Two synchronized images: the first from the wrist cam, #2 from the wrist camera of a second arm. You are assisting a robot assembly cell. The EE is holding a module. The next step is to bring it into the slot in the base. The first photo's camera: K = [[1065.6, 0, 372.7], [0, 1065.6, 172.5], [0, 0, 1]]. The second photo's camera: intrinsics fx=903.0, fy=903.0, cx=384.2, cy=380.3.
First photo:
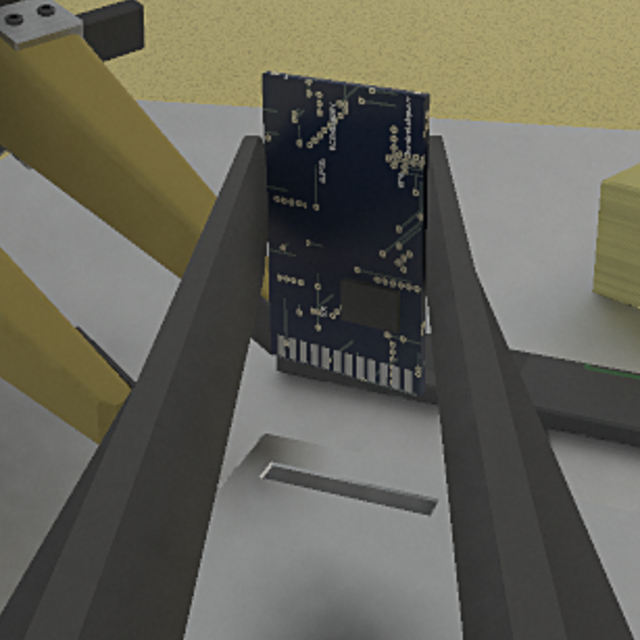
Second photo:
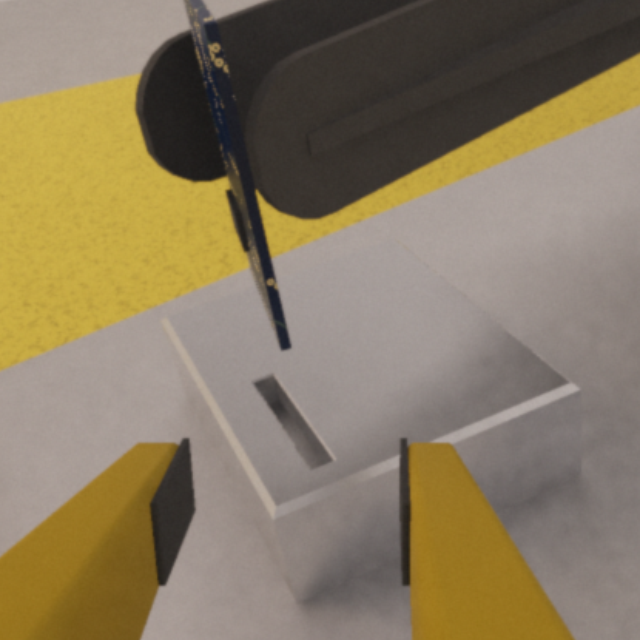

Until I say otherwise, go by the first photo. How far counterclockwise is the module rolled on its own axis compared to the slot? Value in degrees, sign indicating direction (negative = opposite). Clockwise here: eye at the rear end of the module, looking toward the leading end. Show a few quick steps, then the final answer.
Across its leading end, its midline runs from (274, 353) to (422, 395)
Matched to the slot, that would run from (267, 359) to (427, 388)
So it's rolled about 9° clockwise
=> -9

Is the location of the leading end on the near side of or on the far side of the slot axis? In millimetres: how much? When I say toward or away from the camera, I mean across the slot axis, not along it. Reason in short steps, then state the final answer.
The first photo: leading end at (345, 373), slot at (348, 488)
The second photo: leading end at (270, 308), slot at (290, 417)
Let g be the gap along the axis, d the offset away from the first photo's camera, and s the offset to the right in the first photo
s ≈ -0.3 mm
In the first photo it looks 16.7 mm out along the axis: 0.81 g + 0.58 d = 16.7
In the second photo it looks 17.2 mm out along the axis: 0.81 g - 0.33 d + 0.49 s = 17.2
Solving: g = 21.1 mm, d = -0.7 mm
=> 0.7 mm to the near side

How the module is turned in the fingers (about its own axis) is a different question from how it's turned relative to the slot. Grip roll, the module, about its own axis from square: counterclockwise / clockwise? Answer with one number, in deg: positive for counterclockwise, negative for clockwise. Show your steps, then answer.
Across its leading end, its midline runs from (274, 353) to (422, 395)
Square in the fingers, that would run from (259, 373) to (431, 373)
So it's rolled about 29° clockwise
=> -29
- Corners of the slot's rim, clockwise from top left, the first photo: (272, 463), (436, 499), (429, 514), (262, 476)
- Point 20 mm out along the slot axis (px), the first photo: (347, 377)
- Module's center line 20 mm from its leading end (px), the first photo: (344, 252)
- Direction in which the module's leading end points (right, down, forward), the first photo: [0.00, 0.94, 0.33]
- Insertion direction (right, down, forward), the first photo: [0.00, 0.94, 0.33]
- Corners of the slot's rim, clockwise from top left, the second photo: (253, 381), (273, 373), (334, 459), (311, 468)
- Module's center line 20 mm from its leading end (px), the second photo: (241, 188)
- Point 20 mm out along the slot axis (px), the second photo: (266, 316)
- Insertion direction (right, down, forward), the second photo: [0.13, 0.81, 0.58]
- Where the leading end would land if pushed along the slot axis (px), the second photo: (295, 415)
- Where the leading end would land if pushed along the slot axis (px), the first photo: (346, 491)
